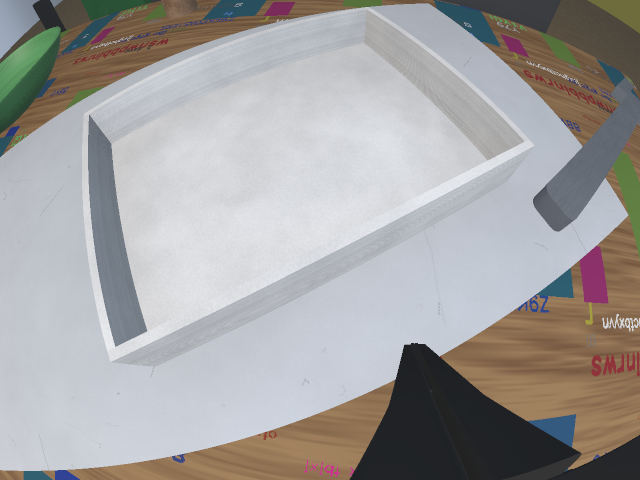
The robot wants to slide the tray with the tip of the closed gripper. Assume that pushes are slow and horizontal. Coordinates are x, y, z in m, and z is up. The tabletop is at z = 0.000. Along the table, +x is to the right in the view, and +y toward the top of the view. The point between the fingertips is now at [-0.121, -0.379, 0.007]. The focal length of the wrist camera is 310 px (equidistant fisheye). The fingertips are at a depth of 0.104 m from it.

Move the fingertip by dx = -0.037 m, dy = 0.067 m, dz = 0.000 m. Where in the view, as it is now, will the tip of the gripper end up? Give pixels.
[310, 190]

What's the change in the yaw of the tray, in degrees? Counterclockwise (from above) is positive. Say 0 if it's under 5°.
0
